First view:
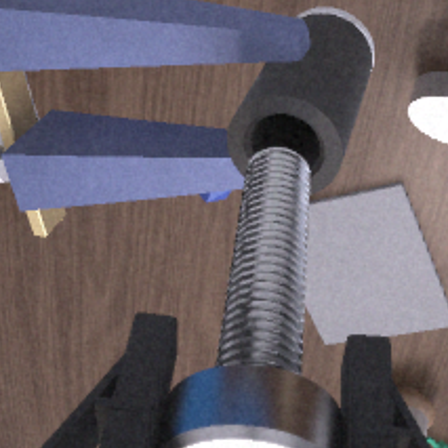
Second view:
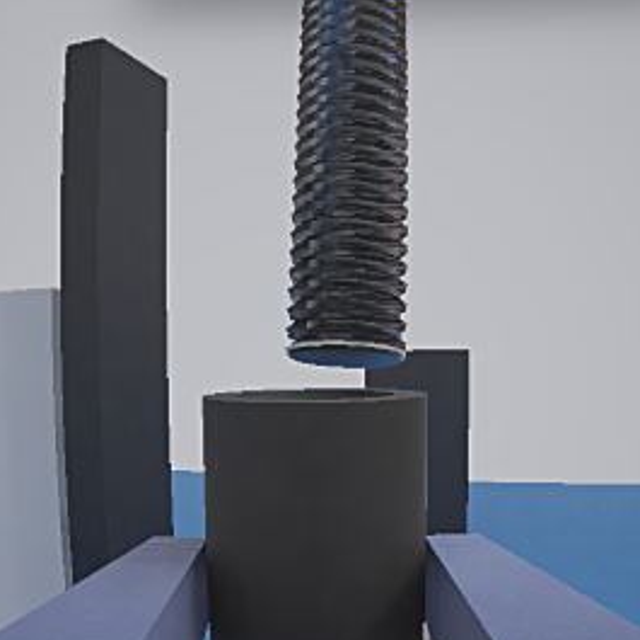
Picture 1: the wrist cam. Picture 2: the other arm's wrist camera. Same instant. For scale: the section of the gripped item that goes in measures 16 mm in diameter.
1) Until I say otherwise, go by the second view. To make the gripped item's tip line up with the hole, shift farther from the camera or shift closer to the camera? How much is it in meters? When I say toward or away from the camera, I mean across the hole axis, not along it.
farther, 0.0007 m
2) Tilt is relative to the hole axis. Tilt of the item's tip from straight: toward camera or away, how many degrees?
Toward, 10°
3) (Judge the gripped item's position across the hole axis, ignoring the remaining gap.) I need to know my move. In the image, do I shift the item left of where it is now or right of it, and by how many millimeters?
Left of it, 4.0 mm
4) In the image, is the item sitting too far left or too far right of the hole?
Right
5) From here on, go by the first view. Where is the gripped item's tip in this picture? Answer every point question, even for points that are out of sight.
(278, 172)
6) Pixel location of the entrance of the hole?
(283, 148)
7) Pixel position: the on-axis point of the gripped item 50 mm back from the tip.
(263, 321)
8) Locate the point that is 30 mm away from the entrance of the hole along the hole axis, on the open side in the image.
(250, 220)
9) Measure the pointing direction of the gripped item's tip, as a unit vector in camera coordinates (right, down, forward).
[0.08, -0.48, 0.87]
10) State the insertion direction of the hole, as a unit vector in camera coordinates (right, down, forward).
[0.26, -0.44, 0.86]
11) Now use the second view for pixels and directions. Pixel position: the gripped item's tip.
(345, 359)
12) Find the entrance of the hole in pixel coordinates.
(314, 394)
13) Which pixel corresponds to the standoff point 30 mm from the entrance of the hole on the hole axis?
(311, 164)
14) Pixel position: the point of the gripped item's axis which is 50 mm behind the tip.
(354, 25)
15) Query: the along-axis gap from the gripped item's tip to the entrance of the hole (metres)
0.0045 m
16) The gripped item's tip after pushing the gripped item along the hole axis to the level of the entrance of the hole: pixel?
(345, 394)
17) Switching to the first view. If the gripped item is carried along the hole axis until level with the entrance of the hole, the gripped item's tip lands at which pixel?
(282, 162)
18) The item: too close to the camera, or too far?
Too far
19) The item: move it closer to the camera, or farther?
Closer
